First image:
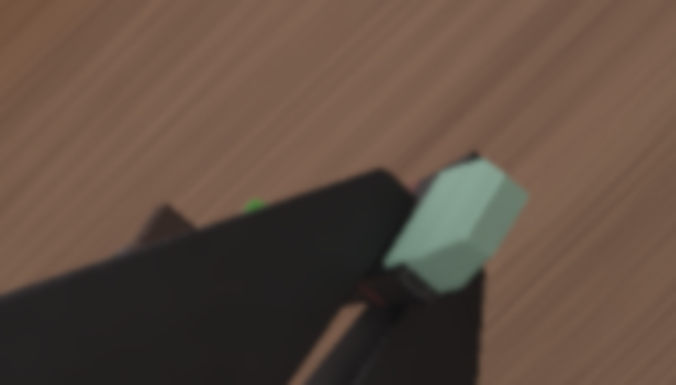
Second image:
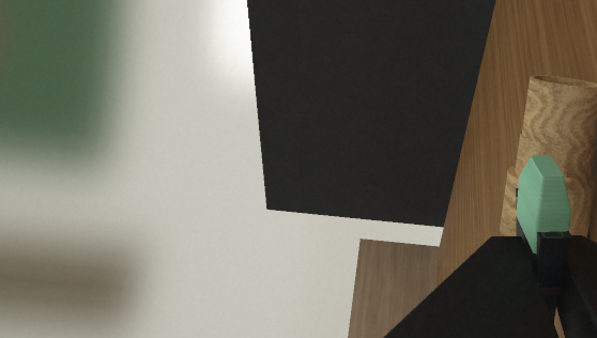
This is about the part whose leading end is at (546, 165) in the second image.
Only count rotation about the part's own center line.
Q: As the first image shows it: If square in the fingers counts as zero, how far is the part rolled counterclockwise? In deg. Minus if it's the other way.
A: 5.1
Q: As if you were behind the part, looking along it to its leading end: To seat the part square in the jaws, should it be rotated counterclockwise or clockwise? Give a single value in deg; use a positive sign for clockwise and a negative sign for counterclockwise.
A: -5.1
